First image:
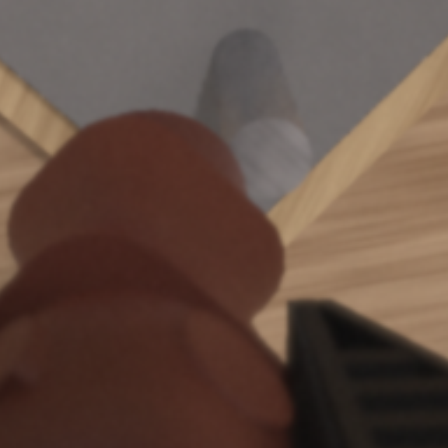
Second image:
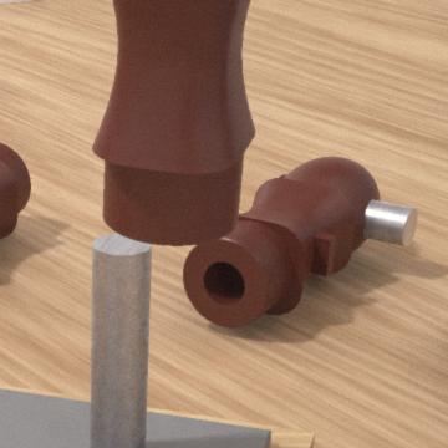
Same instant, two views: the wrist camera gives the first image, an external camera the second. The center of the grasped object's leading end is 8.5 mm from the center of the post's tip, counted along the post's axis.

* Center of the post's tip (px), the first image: [269, 158]
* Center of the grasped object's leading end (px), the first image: [151, 199]
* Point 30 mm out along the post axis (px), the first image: [297, 274]
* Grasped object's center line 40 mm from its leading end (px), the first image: [126, 394]
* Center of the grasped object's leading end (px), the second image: [170, 219]
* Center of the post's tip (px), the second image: [122, 244]
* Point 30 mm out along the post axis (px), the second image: [126, 56]
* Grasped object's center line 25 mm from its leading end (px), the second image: [180, 54]
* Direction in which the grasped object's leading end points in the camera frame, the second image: [-0.01, 0.85, 0.53]
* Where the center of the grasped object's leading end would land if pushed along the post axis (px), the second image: [168, 271]
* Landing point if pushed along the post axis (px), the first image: [151, 171]

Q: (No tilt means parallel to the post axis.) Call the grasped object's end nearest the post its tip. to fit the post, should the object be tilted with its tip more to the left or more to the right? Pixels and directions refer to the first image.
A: left

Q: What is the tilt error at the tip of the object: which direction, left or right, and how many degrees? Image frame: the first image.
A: Right, 3°
